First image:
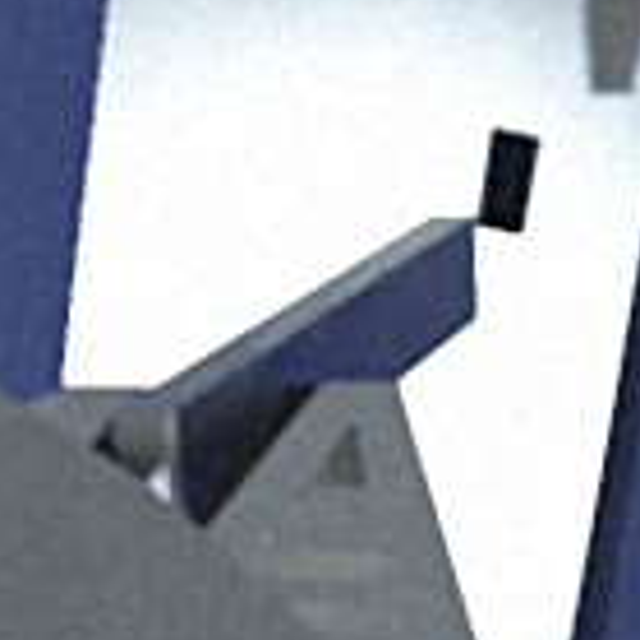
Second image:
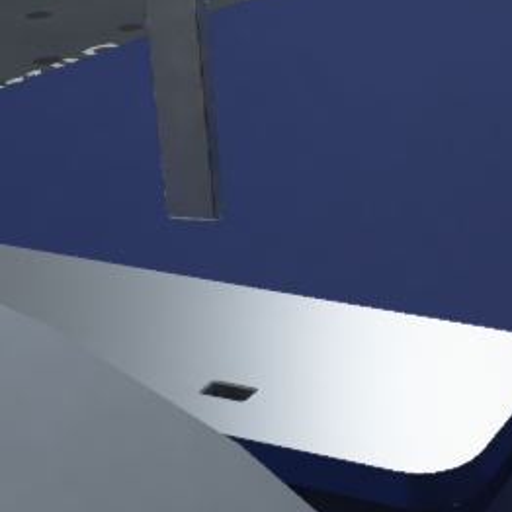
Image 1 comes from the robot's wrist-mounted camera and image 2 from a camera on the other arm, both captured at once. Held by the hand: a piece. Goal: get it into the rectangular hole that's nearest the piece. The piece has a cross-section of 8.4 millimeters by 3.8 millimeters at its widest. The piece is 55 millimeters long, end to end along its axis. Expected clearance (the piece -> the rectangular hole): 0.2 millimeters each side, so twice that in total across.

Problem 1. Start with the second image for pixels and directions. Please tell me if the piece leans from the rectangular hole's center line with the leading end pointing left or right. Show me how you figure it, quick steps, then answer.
Leading end at (196, 217)
30 mm back along its center line: (177, 27)
If it were straight, that would be at (162, 34)
The difference has a component of 16.5 px right
At about 6.81 px/mm, that's 16.5 / 6.81 = 2.4 mm
Its rear end leans asin(2.4 / 30) = 5° that way, so its leading end points left
Answer: left
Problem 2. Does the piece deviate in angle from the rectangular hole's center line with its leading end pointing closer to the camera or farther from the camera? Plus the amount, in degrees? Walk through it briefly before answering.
If it were straight, the piece would be seen about 68° from end-on
It's seen about 76° from end-on
Its rear end leans 76 - 68 = 8° farther from the camera, so its leading end points closer to the camera
Answer: closer, 8°
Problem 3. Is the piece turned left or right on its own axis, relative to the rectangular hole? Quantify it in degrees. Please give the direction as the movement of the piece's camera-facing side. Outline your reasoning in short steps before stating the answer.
Across its leading end, its midline runs from (173, 216) to (218, 219)
Matched to the rectangular hole, that would run from (176, 215) to (215, 220)
So it's rolled about 12° right
Answer: right, 12°
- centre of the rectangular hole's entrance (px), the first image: (507, 182)
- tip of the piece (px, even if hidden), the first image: (457, 266)
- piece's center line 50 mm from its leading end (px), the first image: (179, 460)
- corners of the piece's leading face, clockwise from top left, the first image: (436, 216), (473, 217), (478, 315), (441, 313)
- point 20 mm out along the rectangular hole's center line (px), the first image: (474, 231)
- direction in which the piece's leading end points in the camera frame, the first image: [0.17, -0.29, 0.94]
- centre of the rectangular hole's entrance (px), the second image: (228, 390)
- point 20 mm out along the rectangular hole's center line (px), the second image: (209, 288)
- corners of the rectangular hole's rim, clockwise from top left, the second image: (199, 392), (213, 380), (256, 389), (243, 401)
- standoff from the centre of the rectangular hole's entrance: 33.3 mm
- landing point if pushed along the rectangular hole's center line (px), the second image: (228, 392)
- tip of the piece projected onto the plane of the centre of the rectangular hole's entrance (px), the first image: (515, 179)
